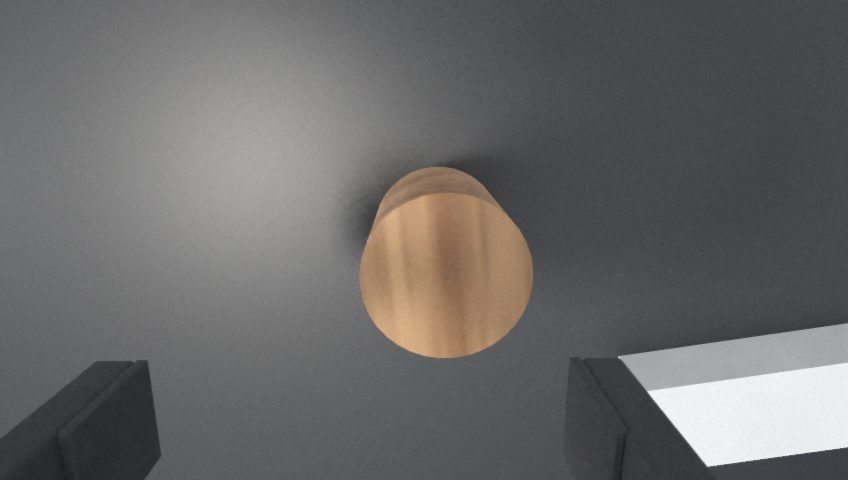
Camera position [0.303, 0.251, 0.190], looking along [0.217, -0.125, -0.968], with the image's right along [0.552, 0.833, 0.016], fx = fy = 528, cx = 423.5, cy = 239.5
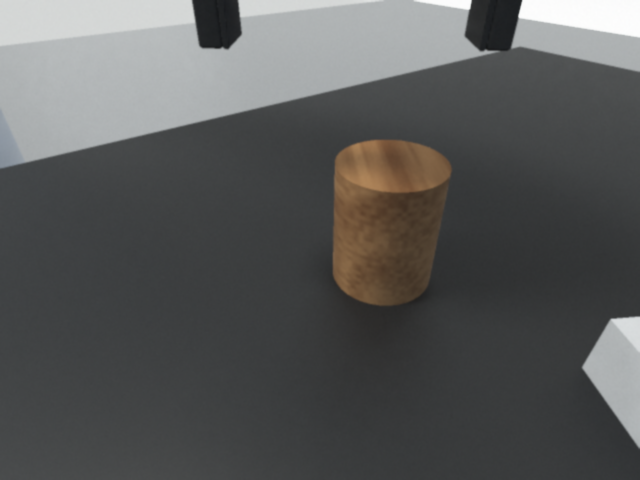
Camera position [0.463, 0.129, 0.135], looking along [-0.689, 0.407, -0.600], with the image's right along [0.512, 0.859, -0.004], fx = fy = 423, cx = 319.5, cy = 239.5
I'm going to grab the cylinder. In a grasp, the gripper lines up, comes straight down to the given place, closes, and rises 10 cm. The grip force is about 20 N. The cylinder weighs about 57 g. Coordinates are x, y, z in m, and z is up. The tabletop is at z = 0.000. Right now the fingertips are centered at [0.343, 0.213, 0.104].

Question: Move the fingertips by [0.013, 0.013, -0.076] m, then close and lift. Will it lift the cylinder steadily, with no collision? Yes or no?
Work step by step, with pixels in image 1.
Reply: Open fingertips: [325, 284] and [555, 283]
Their height above the table: 0.027 m
Way in: clear.
The fingers overlap it by 0.030 m from their tips.
Width at the pads: 0.045 m
Once gripped, the pads press on it about 10° from head-on.
Weight: about 57 g
Center of mass: [441, 249], 0.013 m horizontally from the middle of where it's gripped
The pads can hold that.
Answer: Yes

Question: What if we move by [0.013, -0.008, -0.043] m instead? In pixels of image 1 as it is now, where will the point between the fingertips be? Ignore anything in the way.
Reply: [381, 370]

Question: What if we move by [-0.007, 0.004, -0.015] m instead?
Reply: [364, 333]
